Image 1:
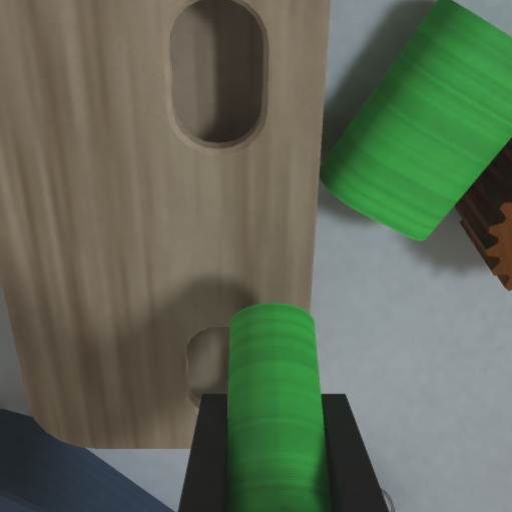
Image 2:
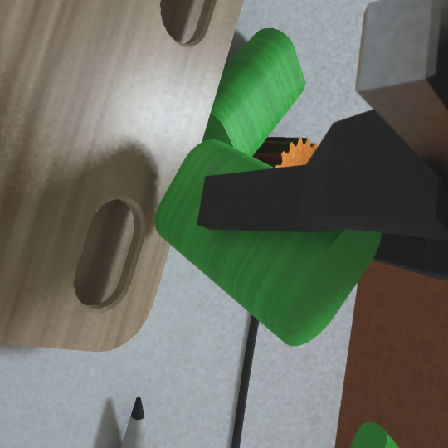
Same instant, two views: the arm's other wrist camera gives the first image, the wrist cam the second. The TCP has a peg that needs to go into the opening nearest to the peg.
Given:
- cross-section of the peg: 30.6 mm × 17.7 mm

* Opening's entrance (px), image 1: (222, 376)
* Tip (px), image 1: (271, 341)
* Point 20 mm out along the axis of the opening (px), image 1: (219, 446)
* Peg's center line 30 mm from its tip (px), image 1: (276, 496)
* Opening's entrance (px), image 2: (111, 255)
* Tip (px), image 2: (193, 191)
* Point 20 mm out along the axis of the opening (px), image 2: (160, 272)
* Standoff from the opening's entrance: 12 mm
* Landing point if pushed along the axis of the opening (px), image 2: (163, 187)
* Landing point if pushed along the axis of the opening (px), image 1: (268, 304)
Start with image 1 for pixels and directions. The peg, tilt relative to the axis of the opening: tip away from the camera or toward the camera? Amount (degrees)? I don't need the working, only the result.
Toward, 18°
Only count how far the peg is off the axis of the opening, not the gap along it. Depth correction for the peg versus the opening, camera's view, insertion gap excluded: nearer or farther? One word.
farther
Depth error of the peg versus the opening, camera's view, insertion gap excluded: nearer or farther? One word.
nearer
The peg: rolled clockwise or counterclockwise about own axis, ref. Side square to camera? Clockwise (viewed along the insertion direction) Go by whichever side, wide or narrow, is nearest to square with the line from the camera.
Clockwise
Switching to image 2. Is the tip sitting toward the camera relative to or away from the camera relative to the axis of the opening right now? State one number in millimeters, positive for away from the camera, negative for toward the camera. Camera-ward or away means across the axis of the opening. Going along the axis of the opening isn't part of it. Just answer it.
13
